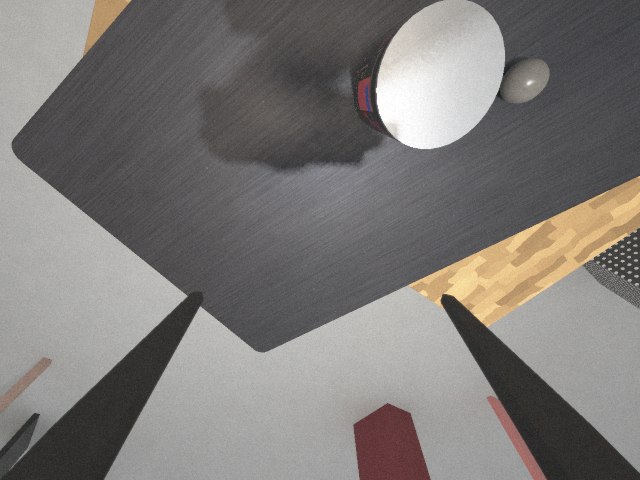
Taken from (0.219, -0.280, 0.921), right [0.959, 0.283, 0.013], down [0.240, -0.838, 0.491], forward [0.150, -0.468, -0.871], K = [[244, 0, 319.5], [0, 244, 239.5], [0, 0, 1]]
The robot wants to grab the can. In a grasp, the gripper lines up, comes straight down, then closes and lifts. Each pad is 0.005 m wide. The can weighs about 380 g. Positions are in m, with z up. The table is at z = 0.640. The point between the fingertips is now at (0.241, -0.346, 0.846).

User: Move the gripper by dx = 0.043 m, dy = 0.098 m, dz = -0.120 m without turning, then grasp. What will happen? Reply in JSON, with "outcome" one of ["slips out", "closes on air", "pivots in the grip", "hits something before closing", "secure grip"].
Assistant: {"outcome": "secure grip"}
